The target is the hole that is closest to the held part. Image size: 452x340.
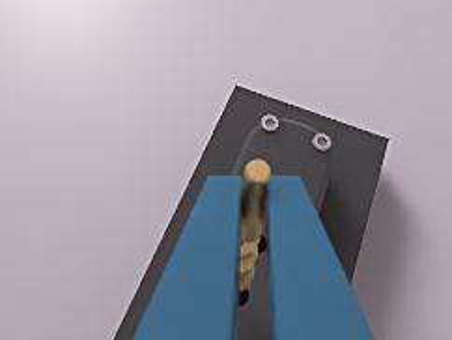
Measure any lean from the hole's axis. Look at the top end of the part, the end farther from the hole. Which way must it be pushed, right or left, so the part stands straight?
Left
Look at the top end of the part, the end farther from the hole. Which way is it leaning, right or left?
Right
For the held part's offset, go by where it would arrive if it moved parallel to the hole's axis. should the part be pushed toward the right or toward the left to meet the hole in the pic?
toward the left
